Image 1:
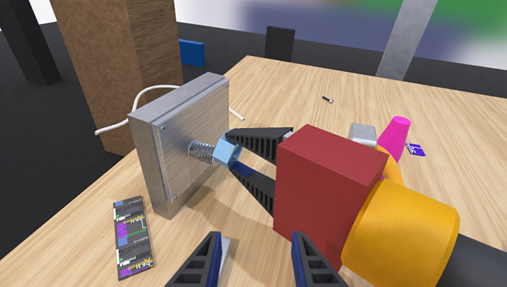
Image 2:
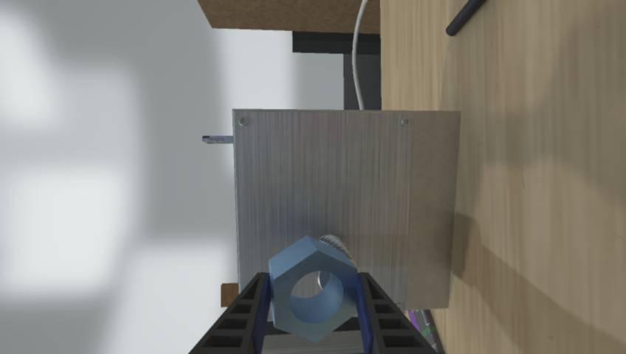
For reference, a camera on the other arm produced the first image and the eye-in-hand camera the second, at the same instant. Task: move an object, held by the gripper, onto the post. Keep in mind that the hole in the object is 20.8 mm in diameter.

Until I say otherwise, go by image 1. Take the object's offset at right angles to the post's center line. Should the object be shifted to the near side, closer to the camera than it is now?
No

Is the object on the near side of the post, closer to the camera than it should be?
Yes

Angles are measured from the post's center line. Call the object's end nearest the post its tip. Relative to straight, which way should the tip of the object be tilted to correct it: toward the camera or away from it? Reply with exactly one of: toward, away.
away

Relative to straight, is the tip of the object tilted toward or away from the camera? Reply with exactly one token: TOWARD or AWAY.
TOWARD

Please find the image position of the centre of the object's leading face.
[222, 145]

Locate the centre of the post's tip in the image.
[218, 157]

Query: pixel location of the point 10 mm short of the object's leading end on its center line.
[230, 149]

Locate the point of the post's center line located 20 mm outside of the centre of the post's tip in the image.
[235, 163]

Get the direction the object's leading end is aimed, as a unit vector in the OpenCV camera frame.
[-0.87, -0.44, 0.20]

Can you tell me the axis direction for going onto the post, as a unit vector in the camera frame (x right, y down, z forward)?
[-0.91, -0.30, 0.30]

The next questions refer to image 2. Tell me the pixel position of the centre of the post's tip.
[339, 277]

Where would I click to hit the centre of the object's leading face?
[306, 275]

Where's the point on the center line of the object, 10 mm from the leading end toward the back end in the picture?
[312, 287]

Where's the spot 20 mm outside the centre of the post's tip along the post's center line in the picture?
[348, 303]

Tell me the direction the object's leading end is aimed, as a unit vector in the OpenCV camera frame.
[-0.25, -0.13, 0.96]

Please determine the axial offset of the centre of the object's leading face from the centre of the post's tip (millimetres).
3

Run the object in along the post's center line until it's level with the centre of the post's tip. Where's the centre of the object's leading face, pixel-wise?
[306, 272]

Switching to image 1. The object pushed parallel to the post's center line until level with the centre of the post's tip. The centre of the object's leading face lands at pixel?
[219, 144]
